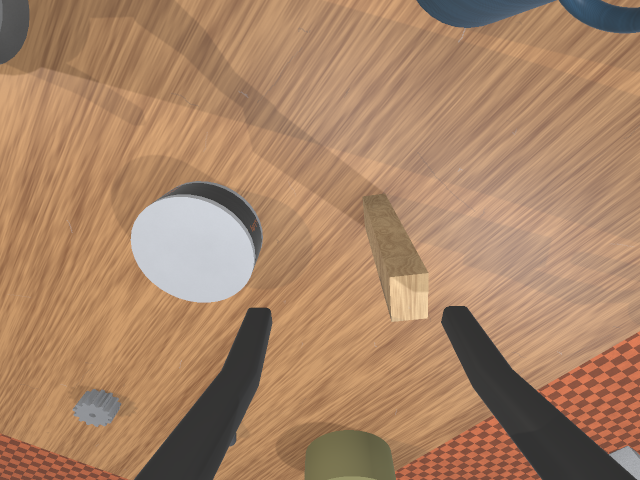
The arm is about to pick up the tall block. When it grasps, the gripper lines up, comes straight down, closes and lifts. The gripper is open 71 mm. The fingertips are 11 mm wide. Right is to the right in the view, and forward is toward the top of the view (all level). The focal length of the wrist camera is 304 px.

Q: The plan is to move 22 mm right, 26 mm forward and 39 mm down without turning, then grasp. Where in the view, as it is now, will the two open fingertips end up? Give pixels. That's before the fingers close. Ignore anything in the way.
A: [324, 223] and [469, 221]

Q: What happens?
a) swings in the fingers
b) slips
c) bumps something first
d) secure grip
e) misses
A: e

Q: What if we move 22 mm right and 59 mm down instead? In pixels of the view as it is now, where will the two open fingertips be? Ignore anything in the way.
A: [323, 249] and [444, 248]

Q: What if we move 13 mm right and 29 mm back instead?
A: [303, 366] and [458, 365]

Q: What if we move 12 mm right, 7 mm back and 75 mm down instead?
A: [308, 246] and [418, 245]

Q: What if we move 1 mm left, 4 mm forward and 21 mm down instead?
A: [276, 279] and [427, 278]
